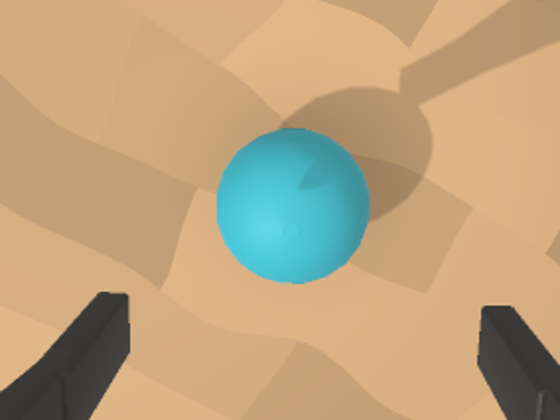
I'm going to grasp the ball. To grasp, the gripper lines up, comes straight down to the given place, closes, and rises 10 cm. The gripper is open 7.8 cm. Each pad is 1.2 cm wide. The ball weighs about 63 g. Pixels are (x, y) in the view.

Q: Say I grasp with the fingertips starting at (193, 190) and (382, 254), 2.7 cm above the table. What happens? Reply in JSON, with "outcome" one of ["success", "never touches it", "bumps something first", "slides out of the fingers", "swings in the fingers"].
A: {"outcome": "success"}
